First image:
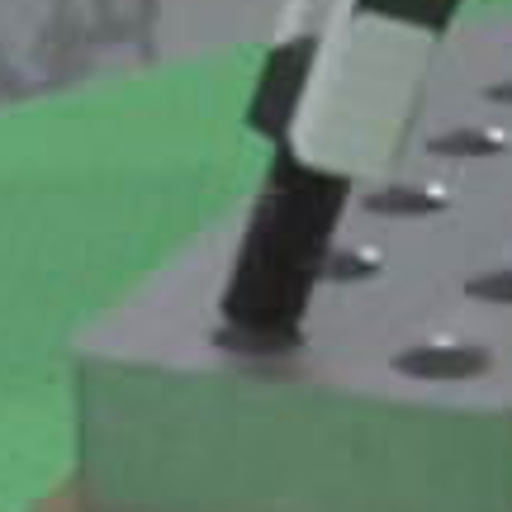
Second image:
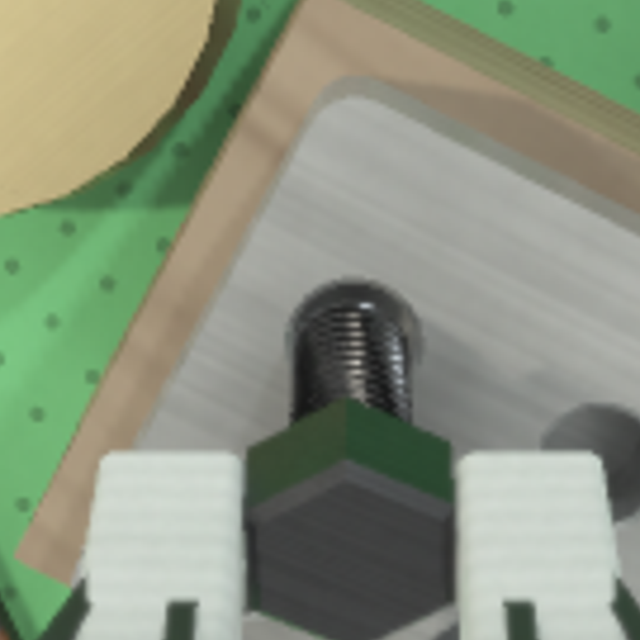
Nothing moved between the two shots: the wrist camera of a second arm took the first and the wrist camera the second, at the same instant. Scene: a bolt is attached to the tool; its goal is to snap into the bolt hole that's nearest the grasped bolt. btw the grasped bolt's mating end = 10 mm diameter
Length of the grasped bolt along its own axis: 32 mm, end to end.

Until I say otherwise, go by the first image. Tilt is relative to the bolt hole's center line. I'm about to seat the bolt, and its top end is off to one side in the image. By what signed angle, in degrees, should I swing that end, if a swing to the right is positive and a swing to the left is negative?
-19°
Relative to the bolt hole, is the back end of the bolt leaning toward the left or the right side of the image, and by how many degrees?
Toward the right side, 19 degrees
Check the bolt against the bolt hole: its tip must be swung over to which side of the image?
Right
